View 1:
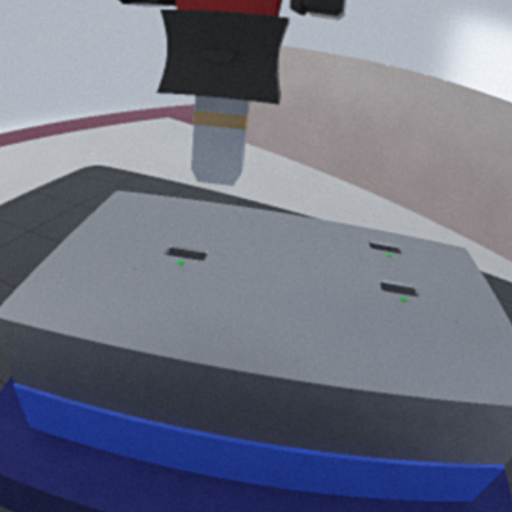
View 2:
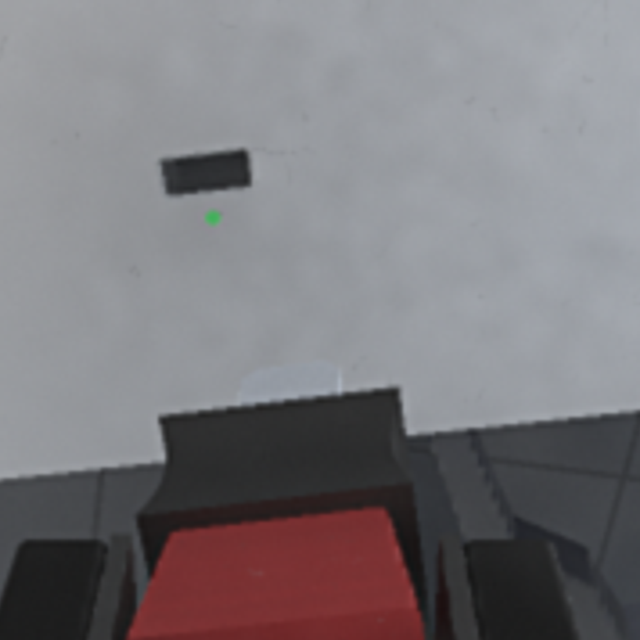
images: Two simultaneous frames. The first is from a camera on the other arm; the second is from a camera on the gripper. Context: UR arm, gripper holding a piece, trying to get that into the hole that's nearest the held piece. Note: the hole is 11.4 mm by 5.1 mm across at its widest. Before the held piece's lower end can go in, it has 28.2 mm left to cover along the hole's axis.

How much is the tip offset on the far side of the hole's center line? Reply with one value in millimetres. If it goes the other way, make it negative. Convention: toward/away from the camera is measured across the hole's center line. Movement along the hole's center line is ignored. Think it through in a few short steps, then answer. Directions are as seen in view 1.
View 1: tip at (216, 181), hole at (186, 252)
View 2: tip at (293, 378), hole at (206, 175)
Let g be the gap along the axis, d the offset away from view 1's camera, and s the offset to the right in view 1
s ≈ 6.4 mm
In view 1 it looks 15.8 mm out along the axis: 0.86 g + 0.51 d - 0.02 s = 15.8
In view 2 it looks 20.0 mm out along the axis: 0.35 g - 0.8 d - 0.49 s = 20.0
Solving: g = 28.3 mm, d = -16.5 mm
So: -16.5
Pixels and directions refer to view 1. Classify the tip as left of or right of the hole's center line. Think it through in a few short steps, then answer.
Tip at (216, 181), hole at (186, 252)
Gap along the axis ≈ 28.2 mm
Pushed straight in, it lands at (208, 287)
Its miss has a component of 23.7 px right
Scale that way ≈ 3.72 px/mm
Offset = 23.7 / 3.72 = 6.4 mm
So: Right
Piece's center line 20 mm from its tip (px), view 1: (223, 90)
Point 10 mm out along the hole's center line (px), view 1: (187, 221)
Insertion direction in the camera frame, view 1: [-0.07, 0.83, 0.56]
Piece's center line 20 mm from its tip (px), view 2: (290, 477)
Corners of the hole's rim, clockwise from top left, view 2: (159, 162), (247, 151), (253, 188), (165, 198)
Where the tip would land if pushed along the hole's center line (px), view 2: (295, 272)
